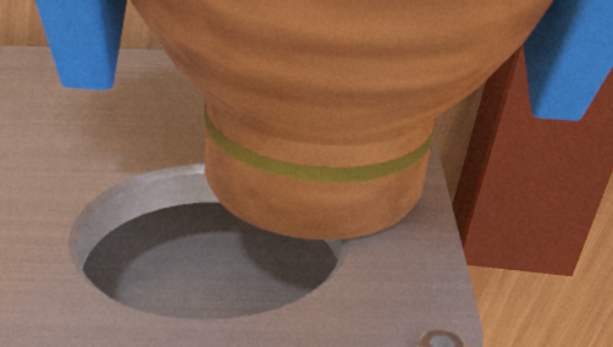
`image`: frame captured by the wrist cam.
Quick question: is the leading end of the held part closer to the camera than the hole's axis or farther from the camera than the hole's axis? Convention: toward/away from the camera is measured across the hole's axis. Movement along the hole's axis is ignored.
farther
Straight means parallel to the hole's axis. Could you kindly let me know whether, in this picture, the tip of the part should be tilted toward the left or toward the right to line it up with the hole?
The tip should be tilted toward the right.
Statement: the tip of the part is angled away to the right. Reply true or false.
false
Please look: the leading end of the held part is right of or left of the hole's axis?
right
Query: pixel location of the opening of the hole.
x=210, y=232
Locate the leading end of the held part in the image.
x=313, y=180
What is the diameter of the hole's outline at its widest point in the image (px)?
265
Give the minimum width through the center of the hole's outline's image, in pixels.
146
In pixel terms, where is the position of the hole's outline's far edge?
x=216, y=167
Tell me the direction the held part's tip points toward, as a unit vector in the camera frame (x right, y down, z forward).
[-0.07, 0.78, 0.62]
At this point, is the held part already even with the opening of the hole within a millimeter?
yes
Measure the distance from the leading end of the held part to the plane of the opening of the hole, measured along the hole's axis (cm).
0.08
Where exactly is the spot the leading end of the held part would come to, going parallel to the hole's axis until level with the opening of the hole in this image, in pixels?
x=312, y=185
